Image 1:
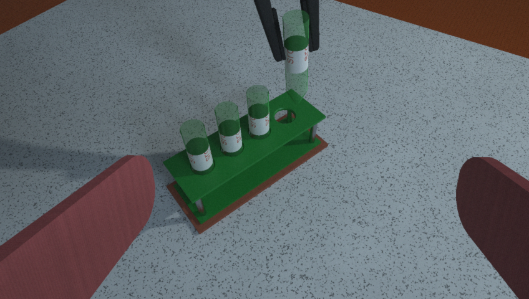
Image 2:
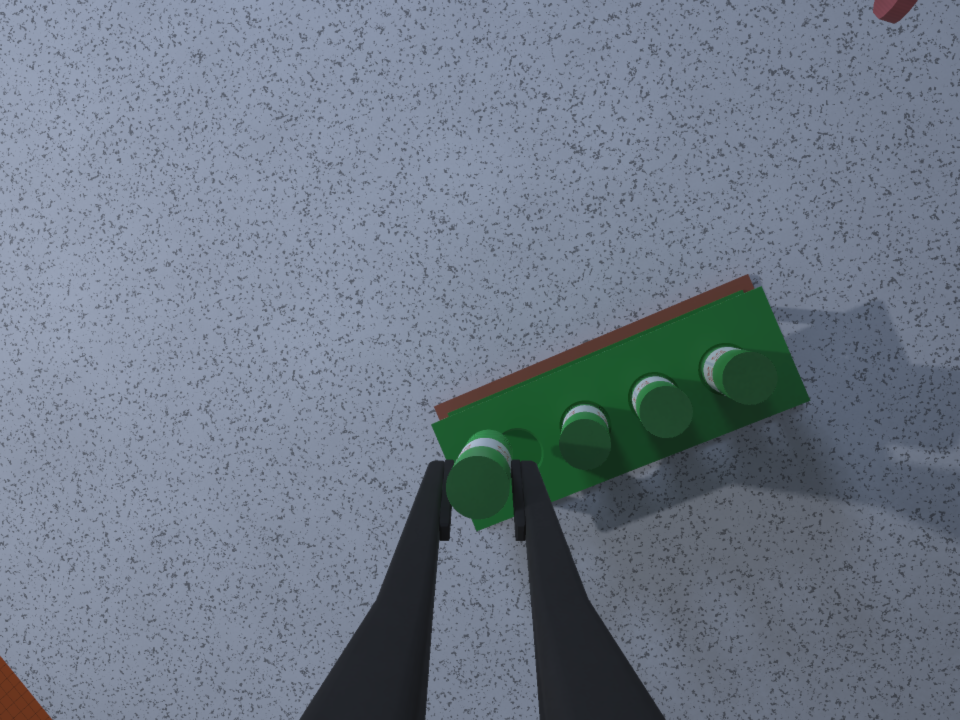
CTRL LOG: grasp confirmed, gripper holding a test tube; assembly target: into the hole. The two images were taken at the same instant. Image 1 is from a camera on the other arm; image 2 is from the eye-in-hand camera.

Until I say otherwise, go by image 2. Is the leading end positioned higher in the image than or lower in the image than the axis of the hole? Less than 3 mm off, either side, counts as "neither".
Higher
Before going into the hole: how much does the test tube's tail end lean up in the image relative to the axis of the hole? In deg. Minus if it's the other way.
2.1
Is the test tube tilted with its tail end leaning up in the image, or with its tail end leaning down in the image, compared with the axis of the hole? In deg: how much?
Up, 2.1°
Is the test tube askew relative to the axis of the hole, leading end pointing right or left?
Left
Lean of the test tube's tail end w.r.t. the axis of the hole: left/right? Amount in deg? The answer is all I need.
Right, 4.8°
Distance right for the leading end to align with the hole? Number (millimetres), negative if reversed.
7.4
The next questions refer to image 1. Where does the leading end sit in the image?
x=296, y=102
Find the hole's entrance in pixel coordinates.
x=284, y=115
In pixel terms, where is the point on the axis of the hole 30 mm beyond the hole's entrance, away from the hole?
x=285, y=85
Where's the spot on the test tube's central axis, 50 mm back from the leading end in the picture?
x=296, y=44
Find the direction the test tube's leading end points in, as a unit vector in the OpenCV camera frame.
[0.09, 0.56, 0.82]
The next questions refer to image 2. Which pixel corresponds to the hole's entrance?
x=518, y=453
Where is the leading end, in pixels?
x=490, y=448
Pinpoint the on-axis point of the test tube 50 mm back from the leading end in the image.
x=481, y=474
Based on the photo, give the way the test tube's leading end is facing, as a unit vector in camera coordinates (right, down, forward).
[0.05, -0.02, 1.00]
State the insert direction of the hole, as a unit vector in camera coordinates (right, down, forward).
[0.14, -0.06, 0.99]
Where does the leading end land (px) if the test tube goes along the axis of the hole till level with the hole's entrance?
x=496, y=440
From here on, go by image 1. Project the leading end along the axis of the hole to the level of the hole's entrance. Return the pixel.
x=295, y=117
